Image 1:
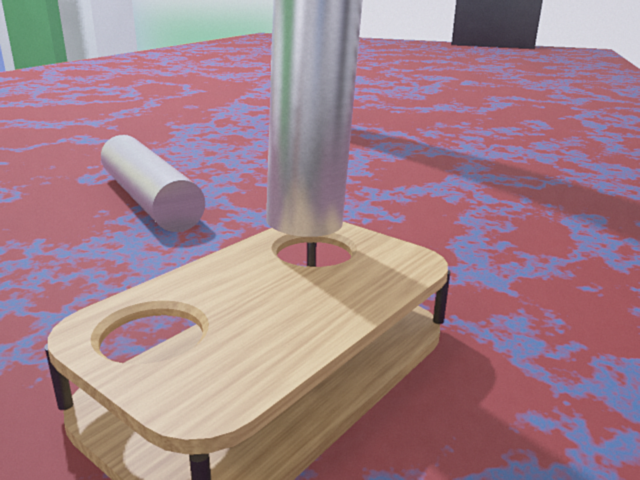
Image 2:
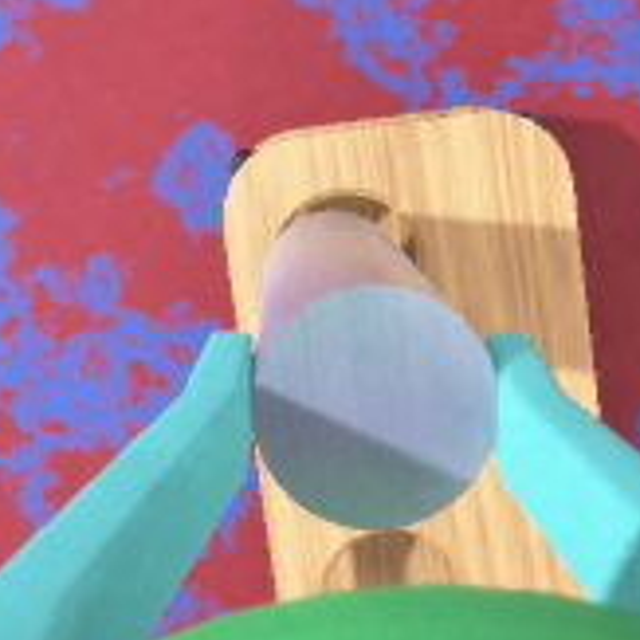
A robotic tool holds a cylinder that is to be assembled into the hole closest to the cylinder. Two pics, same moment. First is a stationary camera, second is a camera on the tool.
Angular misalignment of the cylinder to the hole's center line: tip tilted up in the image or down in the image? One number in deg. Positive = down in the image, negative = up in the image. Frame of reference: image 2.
+3
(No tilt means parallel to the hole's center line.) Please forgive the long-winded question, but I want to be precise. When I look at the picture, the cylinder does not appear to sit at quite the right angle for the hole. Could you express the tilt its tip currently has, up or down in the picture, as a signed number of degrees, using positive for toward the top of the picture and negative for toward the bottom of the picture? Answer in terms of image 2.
-3°
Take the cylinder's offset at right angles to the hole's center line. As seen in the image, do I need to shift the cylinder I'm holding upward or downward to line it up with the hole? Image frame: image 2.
upward
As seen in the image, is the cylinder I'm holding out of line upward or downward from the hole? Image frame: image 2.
downward
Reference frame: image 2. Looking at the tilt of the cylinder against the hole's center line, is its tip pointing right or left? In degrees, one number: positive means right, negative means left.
-1
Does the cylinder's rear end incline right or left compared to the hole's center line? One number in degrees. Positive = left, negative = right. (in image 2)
-1
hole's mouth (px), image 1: (314, 247)
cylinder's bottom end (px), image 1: (304, 221)
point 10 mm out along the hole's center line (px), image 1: (314, 225)
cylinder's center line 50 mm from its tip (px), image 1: (311, 99)
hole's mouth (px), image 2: (349, 264)
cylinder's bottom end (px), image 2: (333, 281)
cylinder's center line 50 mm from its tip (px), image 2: (345, 318)
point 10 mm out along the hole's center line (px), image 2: (350, 271)
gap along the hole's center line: 11.2 mm
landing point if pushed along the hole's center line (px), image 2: (332, 273)
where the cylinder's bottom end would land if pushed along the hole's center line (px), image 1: (304, 245)
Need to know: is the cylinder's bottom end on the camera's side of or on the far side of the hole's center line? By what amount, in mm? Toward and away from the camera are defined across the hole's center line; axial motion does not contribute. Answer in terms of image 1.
far side, 1.6 mm
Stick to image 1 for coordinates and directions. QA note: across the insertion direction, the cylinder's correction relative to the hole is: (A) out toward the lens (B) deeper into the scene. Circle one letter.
A
